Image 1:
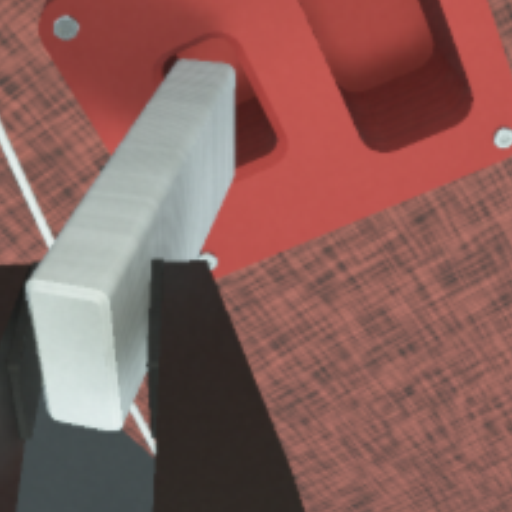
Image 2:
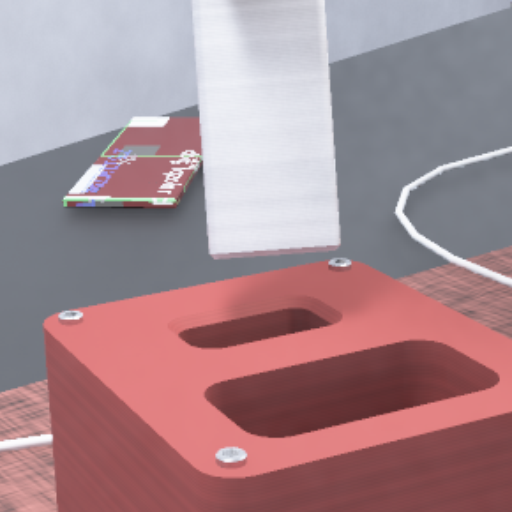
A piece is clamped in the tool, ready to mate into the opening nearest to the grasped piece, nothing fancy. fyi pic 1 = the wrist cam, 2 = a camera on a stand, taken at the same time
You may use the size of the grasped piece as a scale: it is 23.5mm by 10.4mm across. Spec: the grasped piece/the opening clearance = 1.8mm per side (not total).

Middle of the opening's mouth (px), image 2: (255, 321)
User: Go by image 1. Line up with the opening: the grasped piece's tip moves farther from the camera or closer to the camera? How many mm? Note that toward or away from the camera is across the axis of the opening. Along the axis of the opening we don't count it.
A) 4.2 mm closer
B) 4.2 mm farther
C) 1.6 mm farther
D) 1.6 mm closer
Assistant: B
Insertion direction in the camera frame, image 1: [-0.06, -0.60, 0.80]
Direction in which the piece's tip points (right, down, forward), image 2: [0.07, 1.00, 0.04]
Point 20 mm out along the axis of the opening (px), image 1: (229, 161)
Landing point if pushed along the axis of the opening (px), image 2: (275, 313)
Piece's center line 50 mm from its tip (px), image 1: (109, 296)
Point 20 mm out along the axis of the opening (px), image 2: (252, 215)
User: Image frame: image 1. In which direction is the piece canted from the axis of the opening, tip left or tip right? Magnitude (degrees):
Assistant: Right, 18°
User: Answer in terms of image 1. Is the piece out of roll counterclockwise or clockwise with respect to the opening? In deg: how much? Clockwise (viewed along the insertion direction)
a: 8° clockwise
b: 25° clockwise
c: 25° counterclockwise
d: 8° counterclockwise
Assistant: b
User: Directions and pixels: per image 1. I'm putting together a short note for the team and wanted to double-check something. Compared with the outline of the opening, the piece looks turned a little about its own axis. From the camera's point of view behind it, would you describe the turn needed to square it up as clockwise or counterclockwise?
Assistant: Counterclockwise
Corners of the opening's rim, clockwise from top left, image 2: (171, 322), (301, 296), (339, 319), (205, 347)
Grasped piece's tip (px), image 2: (274, 254)
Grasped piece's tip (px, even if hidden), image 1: (206, 119)
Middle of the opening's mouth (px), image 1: (221, 111)
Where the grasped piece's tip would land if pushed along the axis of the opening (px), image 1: (203, 92)
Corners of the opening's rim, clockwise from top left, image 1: (155, 67), (225, 35), (284, 152), (218, 181)
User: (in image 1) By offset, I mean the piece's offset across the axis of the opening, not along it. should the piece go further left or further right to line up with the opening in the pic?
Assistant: further right
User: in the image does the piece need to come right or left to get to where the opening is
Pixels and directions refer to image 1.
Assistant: right
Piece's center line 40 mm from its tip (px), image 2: (259, 32)
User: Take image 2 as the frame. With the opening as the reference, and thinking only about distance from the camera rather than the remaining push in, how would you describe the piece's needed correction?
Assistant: Closer to the camera
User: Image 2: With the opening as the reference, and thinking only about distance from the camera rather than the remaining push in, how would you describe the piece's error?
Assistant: Further from the camera than the target
